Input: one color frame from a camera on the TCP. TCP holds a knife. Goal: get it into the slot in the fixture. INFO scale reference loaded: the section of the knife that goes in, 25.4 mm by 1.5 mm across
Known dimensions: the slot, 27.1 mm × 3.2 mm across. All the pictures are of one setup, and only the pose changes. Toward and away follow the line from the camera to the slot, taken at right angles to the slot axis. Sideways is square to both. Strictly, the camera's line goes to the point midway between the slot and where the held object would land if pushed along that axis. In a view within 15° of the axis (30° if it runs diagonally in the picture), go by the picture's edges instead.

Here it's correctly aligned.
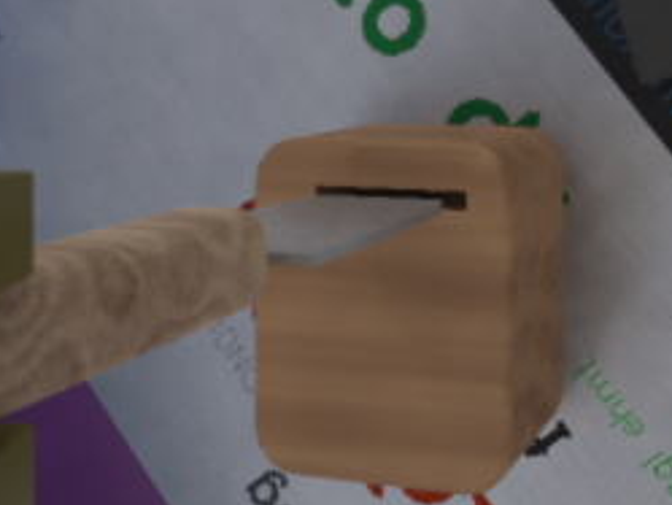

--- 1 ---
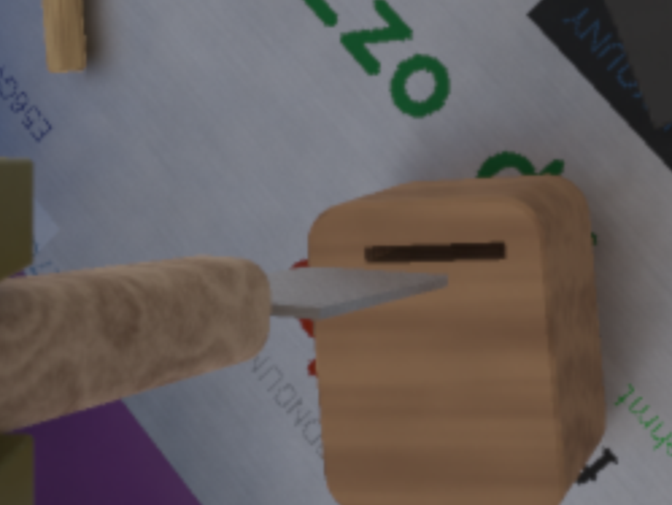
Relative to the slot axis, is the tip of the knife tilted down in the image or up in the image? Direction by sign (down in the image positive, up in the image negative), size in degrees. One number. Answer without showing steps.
5.6
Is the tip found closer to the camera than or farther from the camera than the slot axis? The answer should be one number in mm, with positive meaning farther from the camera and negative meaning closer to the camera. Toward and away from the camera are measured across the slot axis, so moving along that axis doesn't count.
-0.2
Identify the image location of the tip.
(390, 273)
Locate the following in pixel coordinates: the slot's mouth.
(434, 253)
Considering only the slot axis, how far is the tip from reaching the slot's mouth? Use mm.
22.2 mm

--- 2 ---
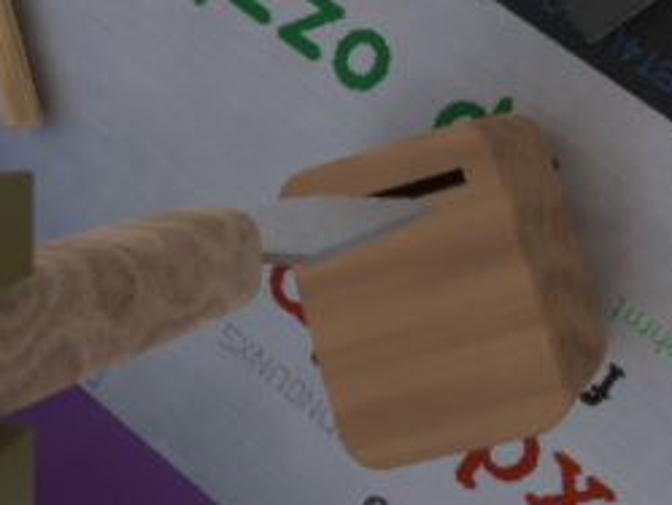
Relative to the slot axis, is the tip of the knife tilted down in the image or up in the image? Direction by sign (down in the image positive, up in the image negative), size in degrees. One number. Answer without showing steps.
0.0
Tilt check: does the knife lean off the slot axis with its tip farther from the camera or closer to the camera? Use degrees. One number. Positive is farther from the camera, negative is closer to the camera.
0.0
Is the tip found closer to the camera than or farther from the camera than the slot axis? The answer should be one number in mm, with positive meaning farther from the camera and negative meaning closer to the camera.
-5.5
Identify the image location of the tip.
(374, 199)
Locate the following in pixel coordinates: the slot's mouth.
(397, 194)
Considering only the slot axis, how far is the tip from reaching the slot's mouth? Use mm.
25.4 mm

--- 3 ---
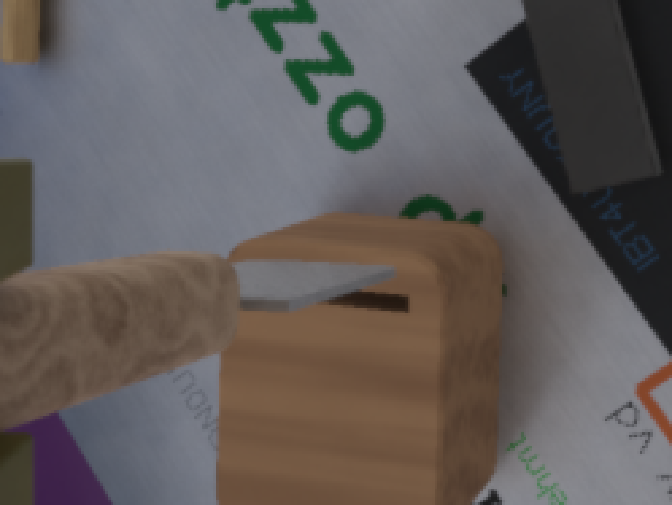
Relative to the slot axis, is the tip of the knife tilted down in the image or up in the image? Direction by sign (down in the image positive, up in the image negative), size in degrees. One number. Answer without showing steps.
2.9
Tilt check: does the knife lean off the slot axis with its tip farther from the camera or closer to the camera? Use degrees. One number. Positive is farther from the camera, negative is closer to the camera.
6.5
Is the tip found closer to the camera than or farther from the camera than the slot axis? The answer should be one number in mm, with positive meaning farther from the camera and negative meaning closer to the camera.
-13.6
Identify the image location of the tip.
(335, 265)
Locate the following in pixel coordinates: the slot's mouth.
(340, 297)
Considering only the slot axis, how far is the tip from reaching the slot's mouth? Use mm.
25.2 mm

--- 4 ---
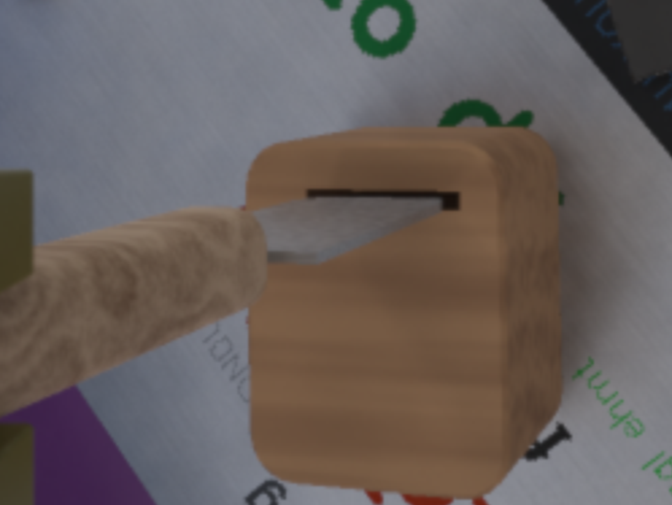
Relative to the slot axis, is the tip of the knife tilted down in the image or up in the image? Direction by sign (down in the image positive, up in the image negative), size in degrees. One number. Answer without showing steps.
0.0
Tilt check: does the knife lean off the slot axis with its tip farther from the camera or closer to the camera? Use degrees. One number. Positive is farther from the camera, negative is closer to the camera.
-0.1
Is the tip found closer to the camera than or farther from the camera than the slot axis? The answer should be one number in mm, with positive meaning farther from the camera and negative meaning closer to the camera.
-0.4
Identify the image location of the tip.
(383, 199)
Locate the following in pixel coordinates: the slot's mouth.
(381, 199)
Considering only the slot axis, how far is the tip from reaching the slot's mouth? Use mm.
0.2 mm

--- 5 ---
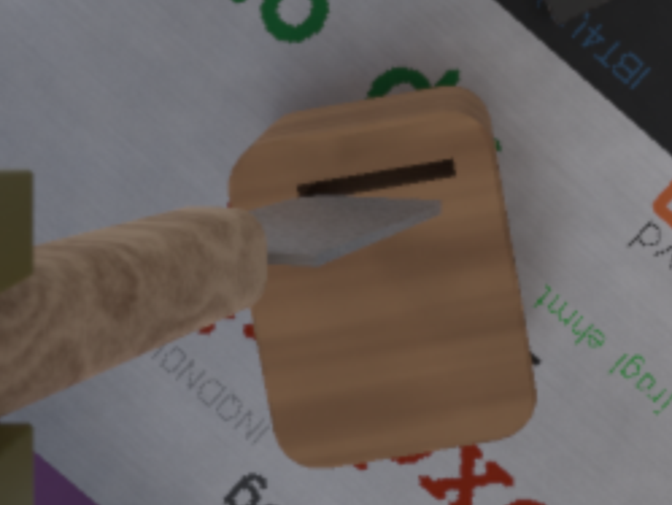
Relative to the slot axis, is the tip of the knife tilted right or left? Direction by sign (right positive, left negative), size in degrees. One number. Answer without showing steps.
17.4
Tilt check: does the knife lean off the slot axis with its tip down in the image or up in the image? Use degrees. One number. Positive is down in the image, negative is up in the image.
4.3
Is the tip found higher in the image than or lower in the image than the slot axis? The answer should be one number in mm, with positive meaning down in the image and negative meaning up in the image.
2.0
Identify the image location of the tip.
(383, 199)
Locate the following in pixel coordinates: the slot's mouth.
(376, 180)
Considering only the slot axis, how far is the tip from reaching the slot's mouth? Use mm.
Unclear from nearly end-on: about 0 to 11 mm. A side view would settle it.

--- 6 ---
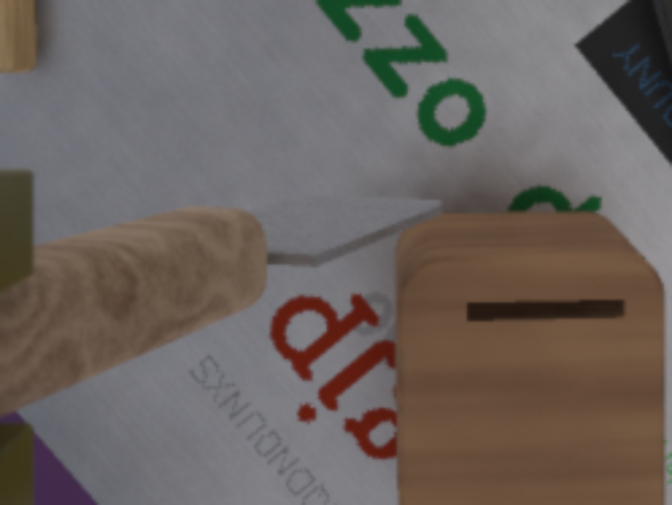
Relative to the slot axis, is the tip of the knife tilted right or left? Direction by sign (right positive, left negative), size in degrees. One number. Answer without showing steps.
21.2
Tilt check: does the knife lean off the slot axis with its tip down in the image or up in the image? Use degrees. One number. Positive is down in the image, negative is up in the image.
2.7
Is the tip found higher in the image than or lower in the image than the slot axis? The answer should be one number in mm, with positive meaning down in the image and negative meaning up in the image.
-20.1
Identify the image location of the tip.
(383, 199)
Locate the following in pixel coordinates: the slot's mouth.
(546, 310)
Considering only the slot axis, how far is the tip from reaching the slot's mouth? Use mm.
4.5 mm

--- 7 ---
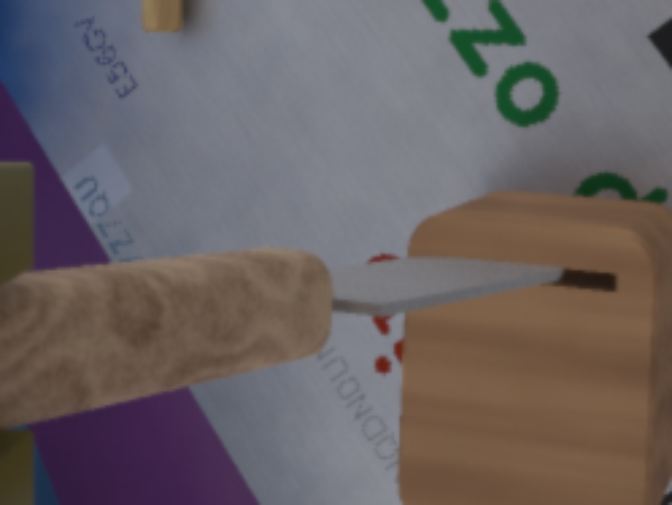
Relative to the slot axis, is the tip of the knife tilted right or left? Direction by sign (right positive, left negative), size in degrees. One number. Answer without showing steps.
11.9
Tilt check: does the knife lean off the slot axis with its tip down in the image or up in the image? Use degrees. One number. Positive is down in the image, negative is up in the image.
4.0
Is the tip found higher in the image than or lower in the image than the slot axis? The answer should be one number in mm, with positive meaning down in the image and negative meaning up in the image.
-5.9
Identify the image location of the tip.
(505, 264)
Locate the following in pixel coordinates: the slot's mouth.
(540, 275)
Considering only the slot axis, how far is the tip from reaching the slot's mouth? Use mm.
24.4 mm
